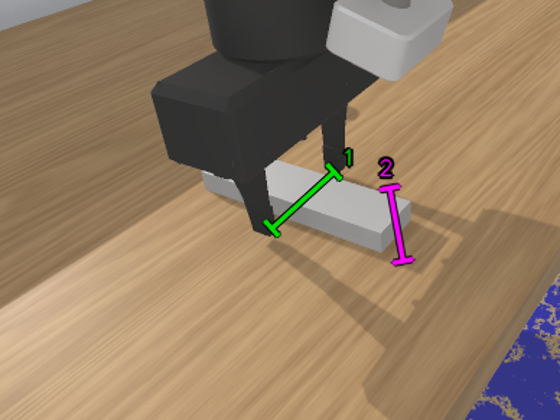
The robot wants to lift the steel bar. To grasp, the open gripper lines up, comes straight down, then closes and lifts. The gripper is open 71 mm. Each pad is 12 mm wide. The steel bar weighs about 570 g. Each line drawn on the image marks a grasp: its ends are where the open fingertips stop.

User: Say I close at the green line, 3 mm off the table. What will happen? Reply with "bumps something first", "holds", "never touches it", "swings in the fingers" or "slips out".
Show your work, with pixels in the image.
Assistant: Open fingertips: [271, 228] and [334, 171]
Way in: clear.
The fingers overlap it by 12 mm from their tips.
Width at the pads: 35 mm
Once gripped, the pads press on it head-on.
Weight: about 570 g
Center of mass: [301, 194], 1 mm horizontally from the middle of where it's gripped
The pads can hold that.
Answer: holds
